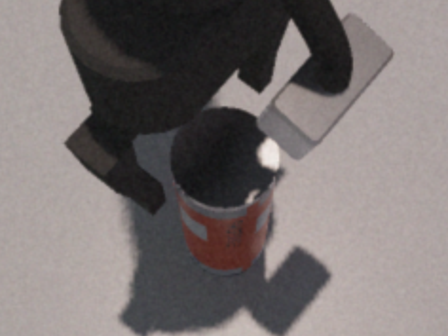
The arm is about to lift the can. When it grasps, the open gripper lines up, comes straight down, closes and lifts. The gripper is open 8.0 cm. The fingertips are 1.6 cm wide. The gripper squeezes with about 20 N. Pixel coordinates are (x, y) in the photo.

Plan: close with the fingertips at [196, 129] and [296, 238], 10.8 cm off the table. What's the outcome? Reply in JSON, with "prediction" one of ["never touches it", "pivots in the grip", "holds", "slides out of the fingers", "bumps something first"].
{"prediction": "holds"}
